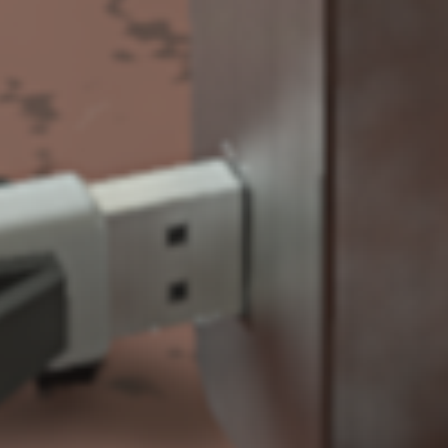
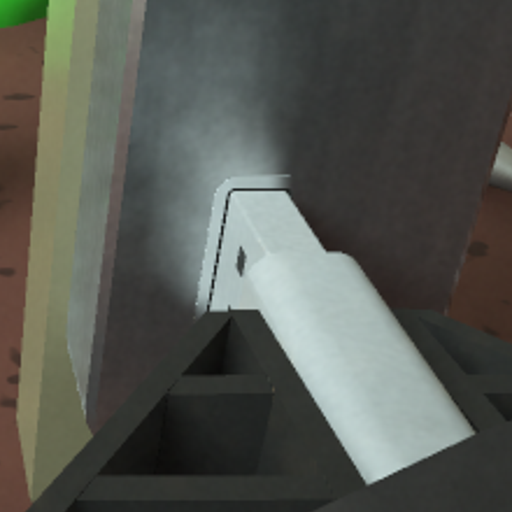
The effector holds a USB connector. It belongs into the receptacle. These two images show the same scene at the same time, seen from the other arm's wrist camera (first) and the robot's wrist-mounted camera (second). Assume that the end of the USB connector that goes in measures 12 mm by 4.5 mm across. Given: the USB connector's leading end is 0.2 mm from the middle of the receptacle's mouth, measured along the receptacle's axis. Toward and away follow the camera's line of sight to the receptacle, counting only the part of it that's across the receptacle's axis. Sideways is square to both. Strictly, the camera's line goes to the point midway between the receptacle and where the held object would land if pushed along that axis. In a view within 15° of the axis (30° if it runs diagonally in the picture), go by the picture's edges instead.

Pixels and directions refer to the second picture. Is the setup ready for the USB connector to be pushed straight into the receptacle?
Yes. It's lined up and straight, so guide it straight in.

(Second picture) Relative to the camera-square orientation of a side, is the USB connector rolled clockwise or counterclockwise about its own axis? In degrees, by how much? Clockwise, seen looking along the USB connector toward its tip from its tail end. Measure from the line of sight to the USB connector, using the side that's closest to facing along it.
clockwise, 33 degrees
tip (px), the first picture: (234, 235)
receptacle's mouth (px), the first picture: (237, 239)
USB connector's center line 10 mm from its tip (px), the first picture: (117, 259)
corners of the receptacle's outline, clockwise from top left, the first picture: (225, 155), (248, 186), (249, 322), (226, 290)
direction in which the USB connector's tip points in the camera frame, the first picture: [0.94, -0.16, 0.32]
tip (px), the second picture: (245, 256)
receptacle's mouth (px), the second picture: (247, 258)
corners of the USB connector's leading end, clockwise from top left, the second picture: (230, 189), (286, 189), (259, 319), (207, 319)
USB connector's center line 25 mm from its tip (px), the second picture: (344, 438)
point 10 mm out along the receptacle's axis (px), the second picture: (280, 321)
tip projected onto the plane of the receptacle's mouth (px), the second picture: (245, 255)
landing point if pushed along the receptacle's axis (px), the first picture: (236, 235)
